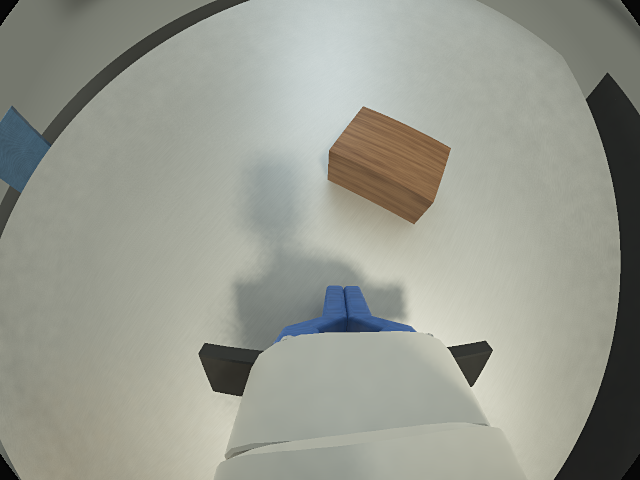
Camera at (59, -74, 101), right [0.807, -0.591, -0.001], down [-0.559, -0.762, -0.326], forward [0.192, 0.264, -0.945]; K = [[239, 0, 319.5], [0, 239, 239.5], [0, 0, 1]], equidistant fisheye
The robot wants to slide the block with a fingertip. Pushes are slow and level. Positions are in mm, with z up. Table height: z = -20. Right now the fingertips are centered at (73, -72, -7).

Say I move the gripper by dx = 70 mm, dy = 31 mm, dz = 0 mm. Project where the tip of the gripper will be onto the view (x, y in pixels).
(404, 175)

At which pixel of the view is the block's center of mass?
(389, 162)

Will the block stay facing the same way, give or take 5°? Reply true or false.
false

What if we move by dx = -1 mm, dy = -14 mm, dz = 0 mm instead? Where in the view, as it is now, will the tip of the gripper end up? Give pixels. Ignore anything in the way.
(359, 324)
